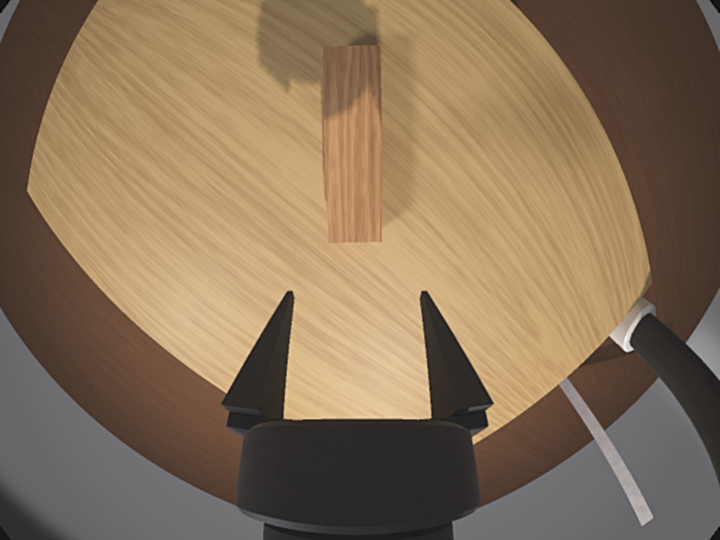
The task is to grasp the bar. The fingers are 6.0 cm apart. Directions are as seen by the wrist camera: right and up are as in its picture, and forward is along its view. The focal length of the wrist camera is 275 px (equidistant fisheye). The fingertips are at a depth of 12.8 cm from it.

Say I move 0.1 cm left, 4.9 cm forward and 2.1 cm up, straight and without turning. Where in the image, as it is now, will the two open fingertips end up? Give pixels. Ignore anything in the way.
(310, 255) and (403, 255)

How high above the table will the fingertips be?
5.8 cm

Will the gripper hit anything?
No.

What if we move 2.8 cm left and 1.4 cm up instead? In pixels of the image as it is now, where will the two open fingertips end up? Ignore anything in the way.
(239, 264) and (360, 263)

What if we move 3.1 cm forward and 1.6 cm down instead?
(306, 317) and (408, 316)
